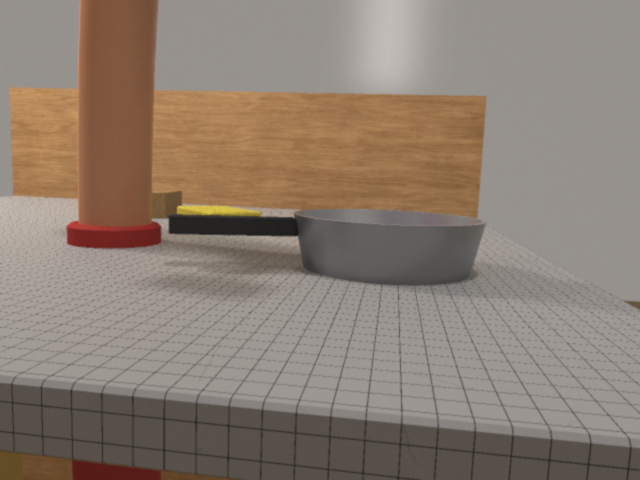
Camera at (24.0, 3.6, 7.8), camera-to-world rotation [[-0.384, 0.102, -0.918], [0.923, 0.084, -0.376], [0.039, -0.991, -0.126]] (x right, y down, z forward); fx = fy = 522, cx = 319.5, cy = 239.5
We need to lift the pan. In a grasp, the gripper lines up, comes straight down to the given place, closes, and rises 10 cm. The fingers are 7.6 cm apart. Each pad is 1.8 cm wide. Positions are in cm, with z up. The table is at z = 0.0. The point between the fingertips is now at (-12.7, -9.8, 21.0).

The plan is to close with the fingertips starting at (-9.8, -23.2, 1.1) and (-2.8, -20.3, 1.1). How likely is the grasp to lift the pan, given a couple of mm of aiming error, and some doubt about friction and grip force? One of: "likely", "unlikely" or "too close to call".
unlikely
